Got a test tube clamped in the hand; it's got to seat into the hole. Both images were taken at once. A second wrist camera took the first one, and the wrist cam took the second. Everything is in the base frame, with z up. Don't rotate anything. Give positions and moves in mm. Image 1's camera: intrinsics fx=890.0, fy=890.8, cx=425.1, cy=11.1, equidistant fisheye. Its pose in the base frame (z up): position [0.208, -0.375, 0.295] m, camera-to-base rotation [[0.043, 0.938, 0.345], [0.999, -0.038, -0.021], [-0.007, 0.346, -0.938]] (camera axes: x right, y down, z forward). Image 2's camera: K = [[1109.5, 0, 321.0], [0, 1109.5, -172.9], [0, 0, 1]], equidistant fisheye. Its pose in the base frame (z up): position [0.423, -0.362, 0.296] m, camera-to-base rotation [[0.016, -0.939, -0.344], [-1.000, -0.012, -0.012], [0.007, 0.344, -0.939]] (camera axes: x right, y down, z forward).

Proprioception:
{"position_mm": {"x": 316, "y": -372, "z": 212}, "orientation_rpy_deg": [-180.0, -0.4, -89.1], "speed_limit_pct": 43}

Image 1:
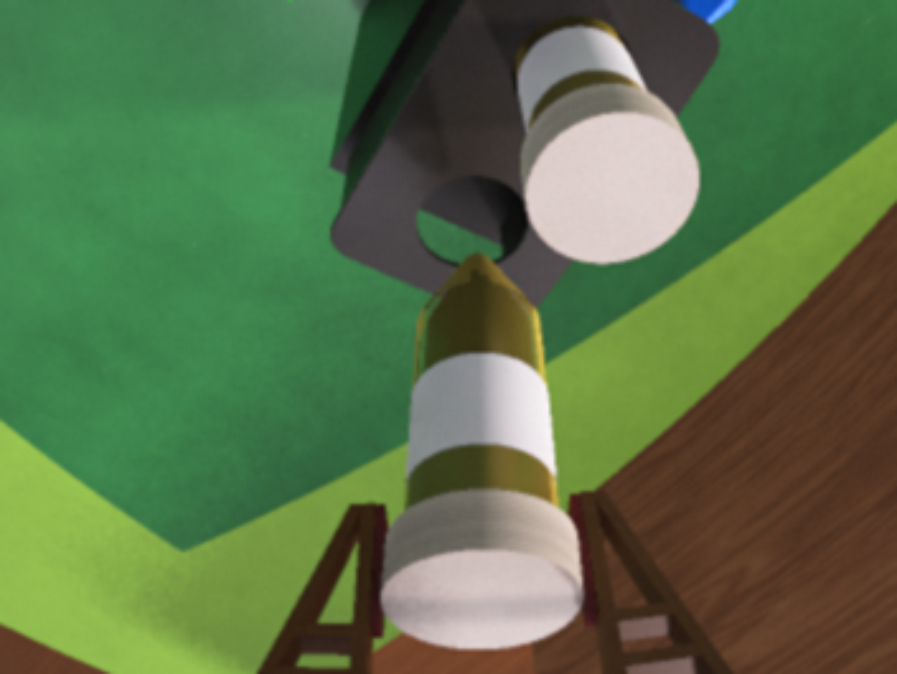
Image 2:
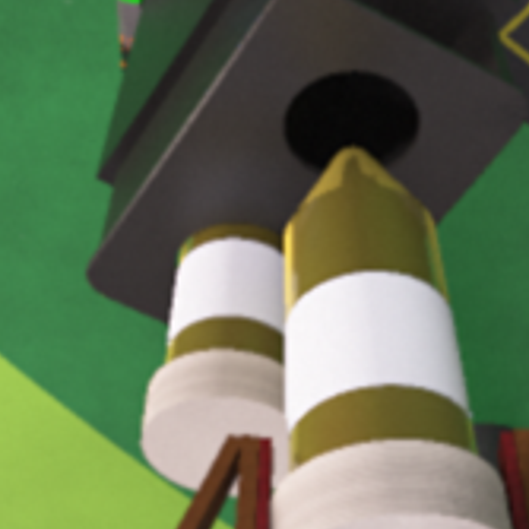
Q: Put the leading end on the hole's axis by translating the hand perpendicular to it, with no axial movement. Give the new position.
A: {"x": 314, "y": -372, "z": 212}

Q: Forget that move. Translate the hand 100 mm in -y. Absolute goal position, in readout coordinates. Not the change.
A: {"x": 316, "y": -472, "z": 212}
